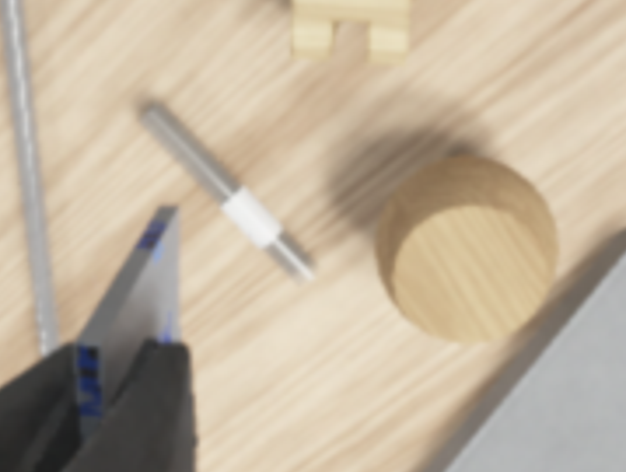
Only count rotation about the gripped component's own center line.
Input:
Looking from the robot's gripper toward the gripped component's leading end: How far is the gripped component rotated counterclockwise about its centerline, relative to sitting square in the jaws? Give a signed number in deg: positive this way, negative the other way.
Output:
-5

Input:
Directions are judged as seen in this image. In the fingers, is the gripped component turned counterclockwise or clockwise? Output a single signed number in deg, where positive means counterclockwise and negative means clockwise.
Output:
-5

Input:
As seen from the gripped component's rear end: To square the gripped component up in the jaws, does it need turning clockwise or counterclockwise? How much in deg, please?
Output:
counterclockwise, 5°
